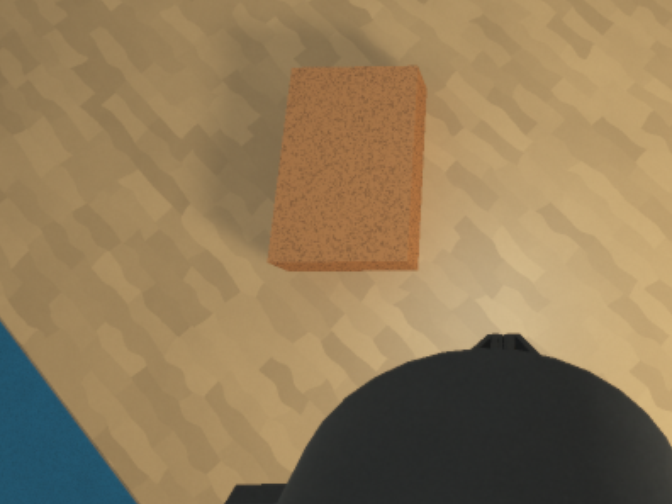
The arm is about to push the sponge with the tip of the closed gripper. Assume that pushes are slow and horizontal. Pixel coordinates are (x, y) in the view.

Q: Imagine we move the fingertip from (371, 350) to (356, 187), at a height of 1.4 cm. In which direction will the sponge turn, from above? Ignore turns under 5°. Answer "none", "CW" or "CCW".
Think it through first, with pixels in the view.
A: In the view, it goes mostly up.
The center of mass is at (354, 167).
The push's line passes through the center of mass.
Pushing up, through the center of mass, slides it with almost no turn.
Answer: none
